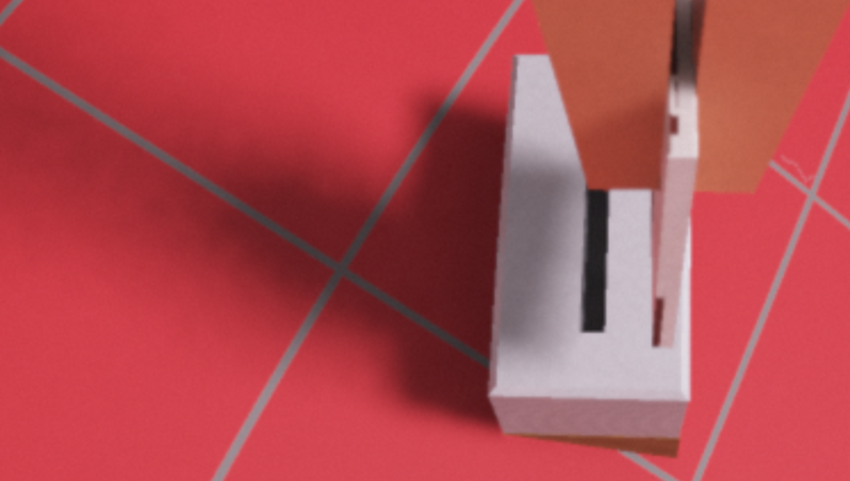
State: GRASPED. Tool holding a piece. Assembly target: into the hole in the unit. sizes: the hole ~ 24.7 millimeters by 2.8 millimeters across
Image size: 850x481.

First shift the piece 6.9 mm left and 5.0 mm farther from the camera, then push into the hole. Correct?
No. Swing the piece's rear end 7.6° closer to the camera, pivoting on its leading end. Then make that move, and push it straight in.
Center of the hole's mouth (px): (596, 226)
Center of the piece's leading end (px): (661, 242)
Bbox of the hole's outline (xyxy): [579, 128, 611, 333]
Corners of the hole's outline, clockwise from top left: (587, 128), (611, 129), (605, 333), (579, 332)
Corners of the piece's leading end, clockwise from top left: (650, 146), (670, 146), (672, 349), (651, 348)
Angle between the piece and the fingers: 1.1°

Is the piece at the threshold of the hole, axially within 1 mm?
No
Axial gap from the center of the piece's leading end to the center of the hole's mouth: 8.0 mm
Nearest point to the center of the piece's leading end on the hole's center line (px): (595, 195)
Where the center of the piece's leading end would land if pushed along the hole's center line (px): (658, 271)
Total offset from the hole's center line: 8.5 mm
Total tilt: 7.6°
